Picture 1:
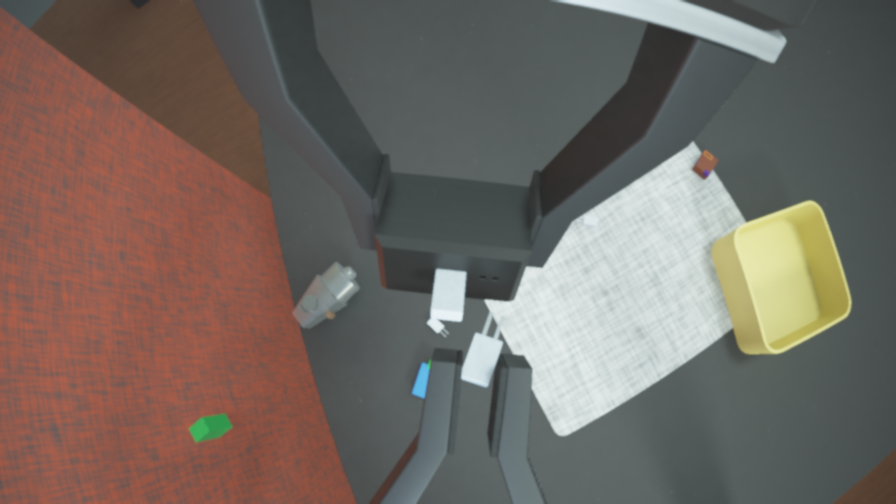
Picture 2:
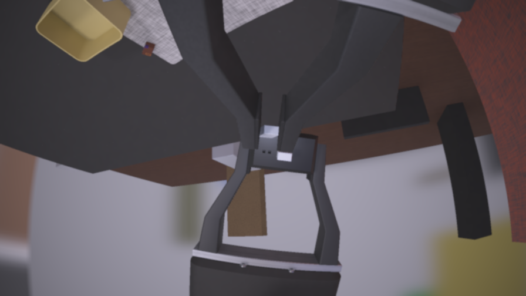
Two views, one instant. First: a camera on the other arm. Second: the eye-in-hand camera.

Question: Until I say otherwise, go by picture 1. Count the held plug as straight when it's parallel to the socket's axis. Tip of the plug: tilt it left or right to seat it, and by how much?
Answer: Left by 16°
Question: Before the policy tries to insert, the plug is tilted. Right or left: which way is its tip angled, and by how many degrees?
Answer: Right, 16 degrees
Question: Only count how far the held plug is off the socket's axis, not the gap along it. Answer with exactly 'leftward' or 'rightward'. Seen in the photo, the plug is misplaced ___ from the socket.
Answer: rightward
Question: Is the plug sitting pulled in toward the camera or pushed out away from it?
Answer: Pushed out away from the camera, 10.5 mm.
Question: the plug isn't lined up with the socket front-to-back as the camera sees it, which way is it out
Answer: back, away from the camera
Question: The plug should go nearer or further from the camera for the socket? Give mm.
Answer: Nearer, 10.5 mm.
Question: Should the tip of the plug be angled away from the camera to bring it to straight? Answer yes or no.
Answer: yes
